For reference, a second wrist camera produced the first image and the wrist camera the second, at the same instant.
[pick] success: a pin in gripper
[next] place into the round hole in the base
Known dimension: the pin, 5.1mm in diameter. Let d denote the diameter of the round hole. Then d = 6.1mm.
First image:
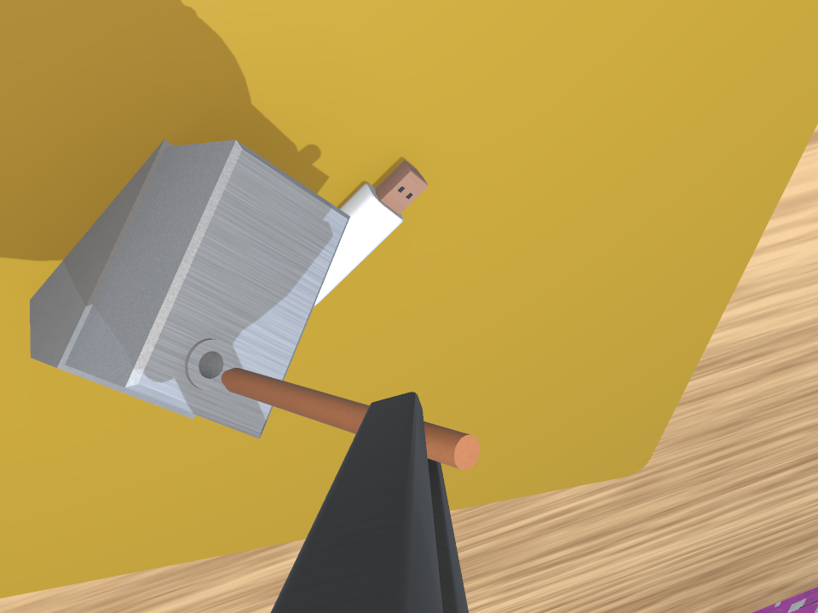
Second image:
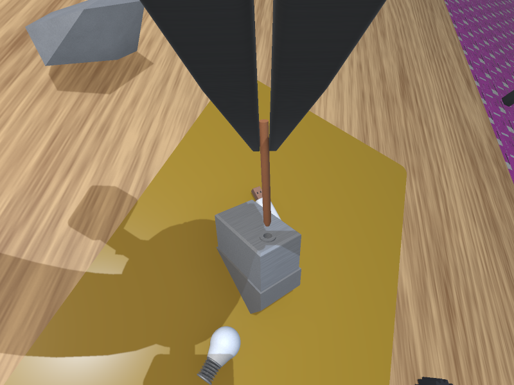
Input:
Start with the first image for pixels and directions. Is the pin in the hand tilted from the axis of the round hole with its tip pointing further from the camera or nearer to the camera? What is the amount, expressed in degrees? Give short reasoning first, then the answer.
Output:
Tip at [228, 377]
50 mm back along its center line: [377, 424]
If it were straight, that would be at [388, 425]
The difference has a component of 10.0 px nearer to the camera
At about 4.51 px/mm, that's 10.0 / 4.51 = 2.2 mm
Its tail end leans asin(2.2 / 50) = 3° that way, so its tip points further from the camera
So: further, 3 deg

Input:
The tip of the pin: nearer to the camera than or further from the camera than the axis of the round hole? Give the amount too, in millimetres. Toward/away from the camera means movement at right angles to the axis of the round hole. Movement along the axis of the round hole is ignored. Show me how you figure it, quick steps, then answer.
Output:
The first image: tip at [228, 377], round hole at [211, 364]
The second image: tip at [267, 225], round hole at [267, 235]
Let g be the gap along the axis, d the offset away from the first image's camera, and s the offset downward in the first image
s ≈ 1.6 mm
In the first image it looks 4.1 mm out along the axis: 0.51 g + 0.86 d - 0.01 s = 4.1
In the second image it looks 7.0 mm out along the axis: 0.77 g + 0.45 d - 0.45 s = 7.0
Solving: g = 11.1 mm, d = -1.8 mm
So: nearer, 1.8 mm

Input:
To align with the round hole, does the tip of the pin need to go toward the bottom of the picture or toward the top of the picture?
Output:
up
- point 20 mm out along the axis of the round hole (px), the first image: [261, 379]
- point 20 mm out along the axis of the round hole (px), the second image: [267, 211]
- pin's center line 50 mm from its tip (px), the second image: [265, 156]
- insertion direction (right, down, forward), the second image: [0.02, 0.86, 0.51]
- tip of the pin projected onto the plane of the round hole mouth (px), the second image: [267, 238]
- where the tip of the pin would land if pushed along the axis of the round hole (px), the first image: [201, 369]

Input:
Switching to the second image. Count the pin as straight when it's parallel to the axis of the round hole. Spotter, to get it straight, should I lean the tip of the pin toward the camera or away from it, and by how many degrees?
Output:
Toward the camera, 2°

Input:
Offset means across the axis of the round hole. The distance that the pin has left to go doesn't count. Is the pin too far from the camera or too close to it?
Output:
Too close to the camera, by 2.4 mm.

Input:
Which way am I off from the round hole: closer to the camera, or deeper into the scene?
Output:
Closer to the camera.
